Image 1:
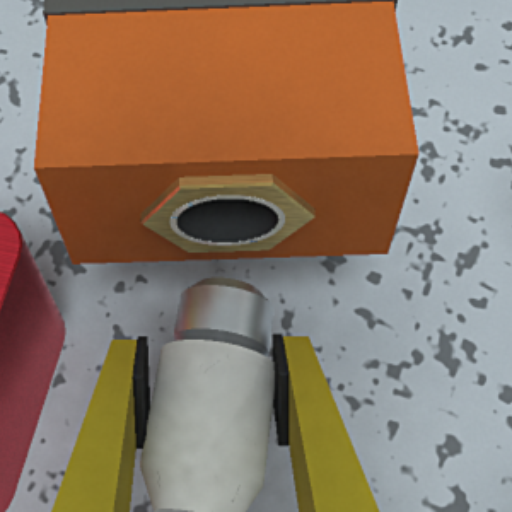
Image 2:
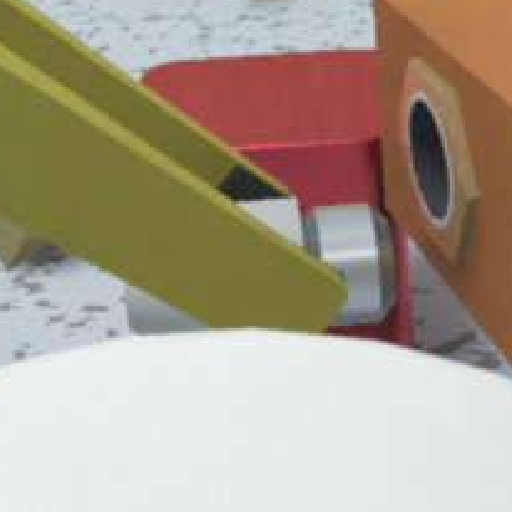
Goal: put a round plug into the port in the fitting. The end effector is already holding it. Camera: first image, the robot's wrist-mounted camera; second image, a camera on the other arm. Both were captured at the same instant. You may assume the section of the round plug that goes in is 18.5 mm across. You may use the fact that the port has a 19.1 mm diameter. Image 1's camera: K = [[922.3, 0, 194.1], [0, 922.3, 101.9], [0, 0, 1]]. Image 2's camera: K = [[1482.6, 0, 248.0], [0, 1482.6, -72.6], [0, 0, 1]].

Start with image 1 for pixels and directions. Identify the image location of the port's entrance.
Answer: (227, 221)

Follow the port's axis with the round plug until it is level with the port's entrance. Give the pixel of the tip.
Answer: (227, 256)

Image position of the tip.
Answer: (228, 290)

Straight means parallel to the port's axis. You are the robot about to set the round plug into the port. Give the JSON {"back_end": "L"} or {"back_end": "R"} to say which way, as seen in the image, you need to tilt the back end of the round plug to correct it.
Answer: {"back_end": "R"}

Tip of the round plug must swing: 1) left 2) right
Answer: 1

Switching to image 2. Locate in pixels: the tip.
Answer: (389, 259)

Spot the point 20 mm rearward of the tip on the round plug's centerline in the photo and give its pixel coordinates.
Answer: (264, 271)

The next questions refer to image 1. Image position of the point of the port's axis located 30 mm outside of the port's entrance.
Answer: (233, 383)

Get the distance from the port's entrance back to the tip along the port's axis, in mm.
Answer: 7.4 mm

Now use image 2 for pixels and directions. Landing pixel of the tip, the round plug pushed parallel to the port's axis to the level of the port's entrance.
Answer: (433, 251)

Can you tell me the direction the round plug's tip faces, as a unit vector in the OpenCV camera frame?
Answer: [1.00, -0.09, 0.03]

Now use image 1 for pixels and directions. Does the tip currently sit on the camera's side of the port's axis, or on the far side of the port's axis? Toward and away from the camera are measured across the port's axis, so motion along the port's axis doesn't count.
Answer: Far side

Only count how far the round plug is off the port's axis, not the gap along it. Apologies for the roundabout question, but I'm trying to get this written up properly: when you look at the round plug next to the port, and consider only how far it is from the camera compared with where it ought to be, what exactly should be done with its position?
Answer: Move it closer to the camera

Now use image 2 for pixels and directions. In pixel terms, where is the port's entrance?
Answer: (428, 159)

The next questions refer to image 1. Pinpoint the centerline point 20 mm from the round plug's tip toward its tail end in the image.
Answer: (213, 392)

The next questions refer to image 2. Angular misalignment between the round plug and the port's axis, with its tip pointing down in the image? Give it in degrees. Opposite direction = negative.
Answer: 5
